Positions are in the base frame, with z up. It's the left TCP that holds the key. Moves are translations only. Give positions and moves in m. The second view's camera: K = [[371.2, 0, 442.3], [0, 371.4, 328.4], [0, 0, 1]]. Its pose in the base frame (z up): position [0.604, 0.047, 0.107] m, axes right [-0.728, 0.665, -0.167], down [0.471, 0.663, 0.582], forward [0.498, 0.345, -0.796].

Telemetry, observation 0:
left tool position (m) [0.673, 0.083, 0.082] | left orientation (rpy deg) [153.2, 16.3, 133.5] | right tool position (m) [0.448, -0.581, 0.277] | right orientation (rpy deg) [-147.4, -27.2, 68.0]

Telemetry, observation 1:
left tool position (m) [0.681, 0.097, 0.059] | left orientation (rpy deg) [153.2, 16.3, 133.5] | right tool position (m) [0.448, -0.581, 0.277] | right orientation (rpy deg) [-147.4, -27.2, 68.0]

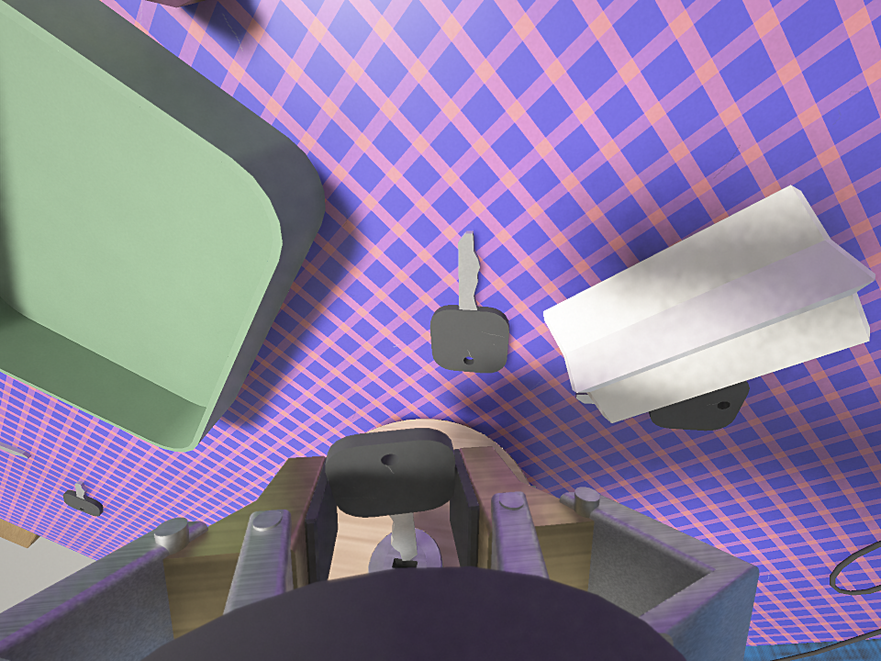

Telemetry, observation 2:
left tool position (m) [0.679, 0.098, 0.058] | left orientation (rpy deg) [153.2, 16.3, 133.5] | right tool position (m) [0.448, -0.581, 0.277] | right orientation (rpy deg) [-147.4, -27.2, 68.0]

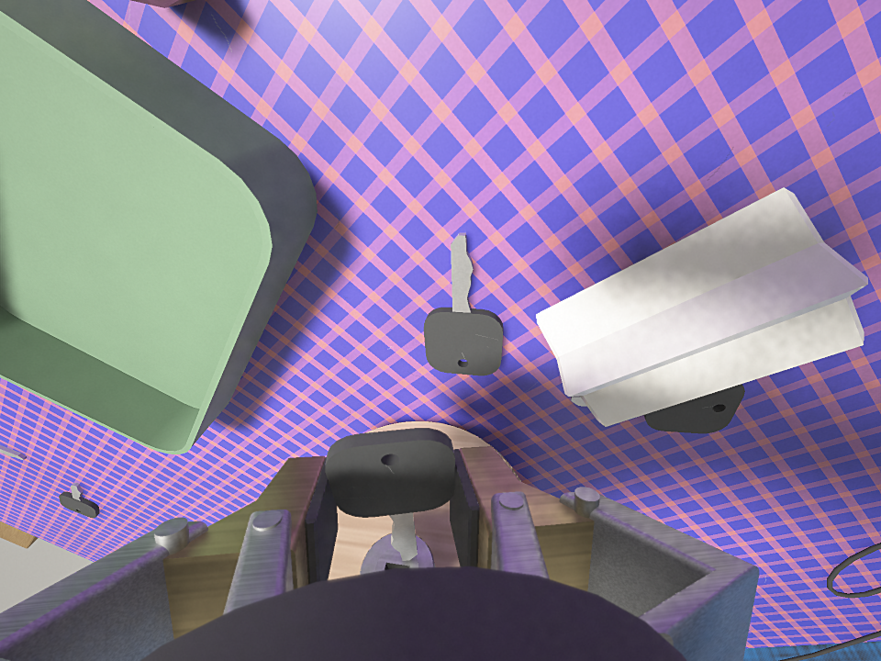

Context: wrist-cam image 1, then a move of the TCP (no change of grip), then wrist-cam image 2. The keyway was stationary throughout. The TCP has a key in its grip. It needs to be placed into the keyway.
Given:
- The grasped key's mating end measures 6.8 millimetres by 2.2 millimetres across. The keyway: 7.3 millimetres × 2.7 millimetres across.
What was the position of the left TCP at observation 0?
[0.673, 0.083, 0.082]
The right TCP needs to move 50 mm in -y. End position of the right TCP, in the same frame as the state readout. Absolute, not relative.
[0.448, -0.631, 0.277]
